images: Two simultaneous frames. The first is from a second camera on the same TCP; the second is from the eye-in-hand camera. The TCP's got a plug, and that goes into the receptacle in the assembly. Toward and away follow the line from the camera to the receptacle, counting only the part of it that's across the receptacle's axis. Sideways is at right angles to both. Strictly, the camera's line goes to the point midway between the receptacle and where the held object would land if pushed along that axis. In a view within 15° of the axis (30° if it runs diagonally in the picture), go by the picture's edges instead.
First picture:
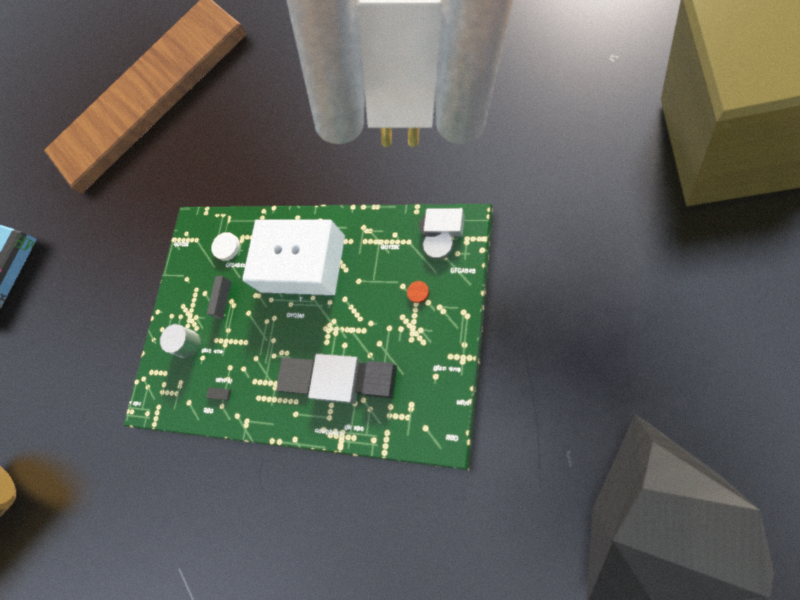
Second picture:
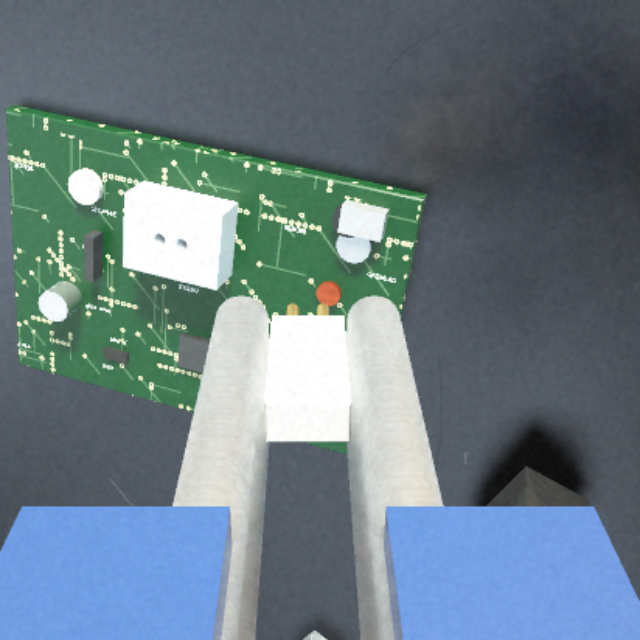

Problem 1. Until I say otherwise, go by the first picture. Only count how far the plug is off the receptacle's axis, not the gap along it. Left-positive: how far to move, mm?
34.2 mm

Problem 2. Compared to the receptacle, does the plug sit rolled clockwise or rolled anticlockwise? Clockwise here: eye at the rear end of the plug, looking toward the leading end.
Anticlockwise

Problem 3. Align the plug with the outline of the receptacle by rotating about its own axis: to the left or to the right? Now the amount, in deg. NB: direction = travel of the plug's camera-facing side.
8 deg left

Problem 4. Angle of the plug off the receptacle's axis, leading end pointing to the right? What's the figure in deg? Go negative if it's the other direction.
-13
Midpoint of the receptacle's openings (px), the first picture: [286, 250]
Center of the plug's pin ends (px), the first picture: [399, 142]
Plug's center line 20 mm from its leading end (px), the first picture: [399, 69]
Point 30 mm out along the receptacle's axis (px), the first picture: [221, 194]
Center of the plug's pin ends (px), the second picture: [307, 309]
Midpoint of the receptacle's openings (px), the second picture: [170, 243]
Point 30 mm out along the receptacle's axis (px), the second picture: [102, 296]
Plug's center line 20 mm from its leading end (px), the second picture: [307, 365]
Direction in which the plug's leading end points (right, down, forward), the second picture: [0.00, -0.48, 0.88]
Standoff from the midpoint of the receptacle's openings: 32.7 mm
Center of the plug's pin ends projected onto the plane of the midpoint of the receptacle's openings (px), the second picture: [353, 244]
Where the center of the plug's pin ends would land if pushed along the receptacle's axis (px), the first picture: [437, 217]

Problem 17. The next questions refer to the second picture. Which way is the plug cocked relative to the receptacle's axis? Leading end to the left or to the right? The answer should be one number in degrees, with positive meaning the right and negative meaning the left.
-16

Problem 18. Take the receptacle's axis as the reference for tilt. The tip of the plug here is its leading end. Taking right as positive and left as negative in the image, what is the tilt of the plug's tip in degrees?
-16°
